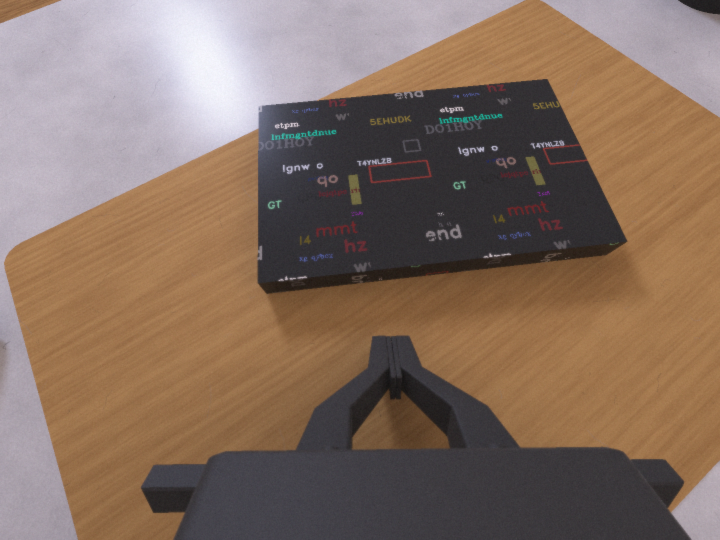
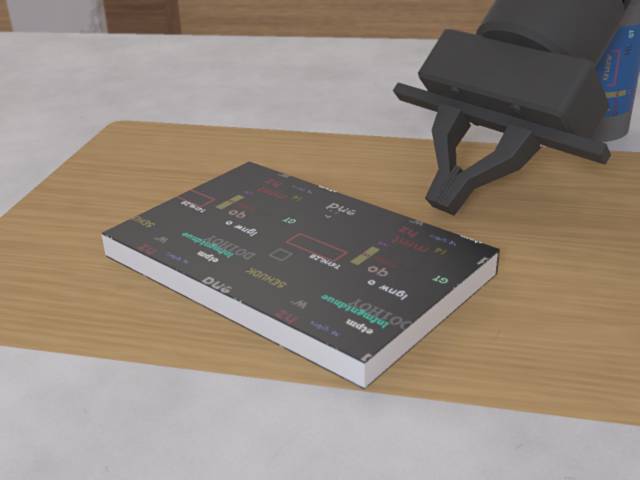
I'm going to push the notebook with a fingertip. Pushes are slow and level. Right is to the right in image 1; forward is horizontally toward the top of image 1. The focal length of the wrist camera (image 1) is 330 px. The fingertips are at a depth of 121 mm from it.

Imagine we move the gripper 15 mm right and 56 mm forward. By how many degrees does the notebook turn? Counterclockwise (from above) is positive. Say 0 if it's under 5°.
0
